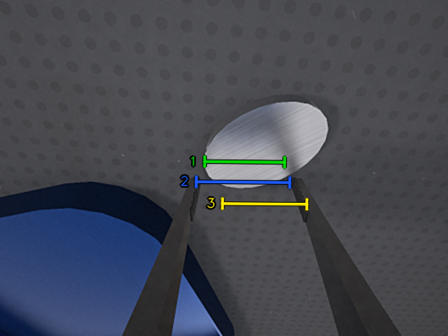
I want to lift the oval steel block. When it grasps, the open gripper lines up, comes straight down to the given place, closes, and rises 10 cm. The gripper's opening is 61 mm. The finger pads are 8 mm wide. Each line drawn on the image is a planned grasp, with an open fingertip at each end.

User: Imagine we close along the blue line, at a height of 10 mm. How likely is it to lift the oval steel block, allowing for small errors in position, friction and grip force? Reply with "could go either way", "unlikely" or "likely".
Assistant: unlikely
